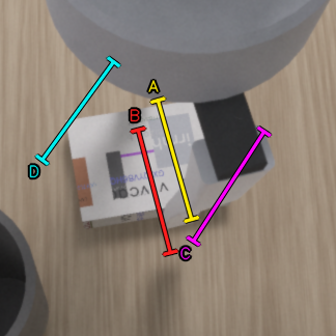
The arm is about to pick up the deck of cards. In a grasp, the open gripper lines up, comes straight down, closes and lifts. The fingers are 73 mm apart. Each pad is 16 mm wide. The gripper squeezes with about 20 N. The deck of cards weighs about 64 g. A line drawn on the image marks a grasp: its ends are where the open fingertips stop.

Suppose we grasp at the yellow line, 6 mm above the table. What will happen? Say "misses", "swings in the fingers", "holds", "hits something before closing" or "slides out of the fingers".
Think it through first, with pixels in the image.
Open fingertips: (157, 100) and (191, 219)
Way in: clear.
The fingers overlap it by 10 mm from their tips.
Width at the pads: 59 mm
Once gripped, the pads press on it head-on.
Weight: about 64 g
Center of mass: (148, 163), 15 mm horizontally from the middle of where it's gripped
The pads can hold that.
Answer: holds
